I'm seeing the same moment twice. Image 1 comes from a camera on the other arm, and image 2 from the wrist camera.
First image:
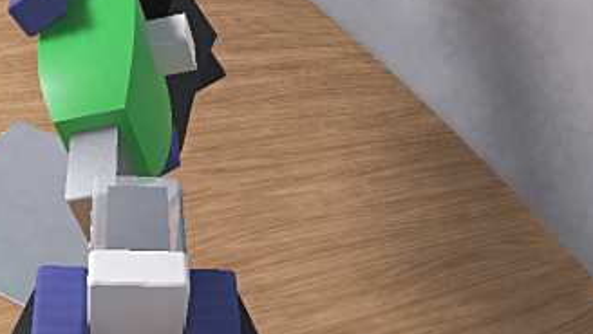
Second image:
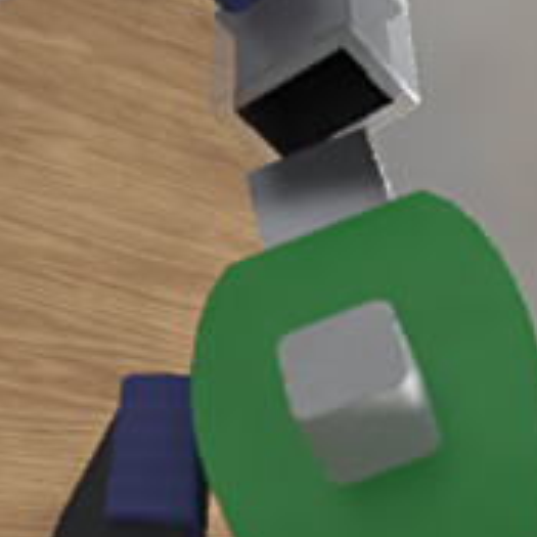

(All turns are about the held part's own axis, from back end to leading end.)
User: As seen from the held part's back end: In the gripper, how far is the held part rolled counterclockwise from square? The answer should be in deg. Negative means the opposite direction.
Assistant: +19

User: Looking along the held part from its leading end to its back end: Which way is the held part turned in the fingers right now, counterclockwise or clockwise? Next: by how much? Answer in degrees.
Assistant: 19° clockwise

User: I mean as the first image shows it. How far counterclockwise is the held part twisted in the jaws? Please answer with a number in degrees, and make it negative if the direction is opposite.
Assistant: -19

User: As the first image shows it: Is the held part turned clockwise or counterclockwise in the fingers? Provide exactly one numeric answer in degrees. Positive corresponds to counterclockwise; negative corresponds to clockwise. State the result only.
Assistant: -19
